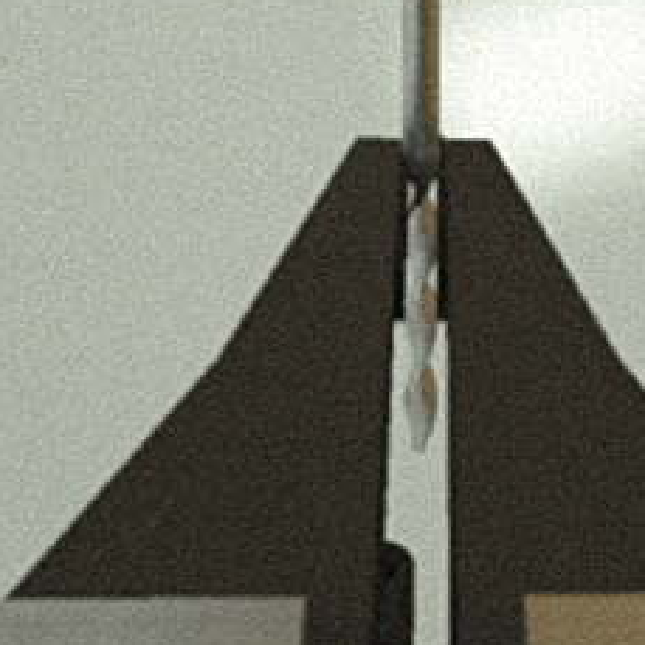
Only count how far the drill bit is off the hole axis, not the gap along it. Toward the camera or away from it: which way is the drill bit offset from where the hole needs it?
Away
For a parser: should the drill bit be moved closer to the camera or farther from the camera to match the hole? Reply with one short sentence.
It should be moved closer to the camera.
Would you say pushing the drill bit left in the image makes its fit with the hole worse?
No
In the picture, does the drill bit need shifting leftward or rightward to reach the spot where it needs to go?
It needs shifting leftward.
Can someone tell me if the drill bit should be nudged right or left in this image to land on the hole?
It should be nudged left.
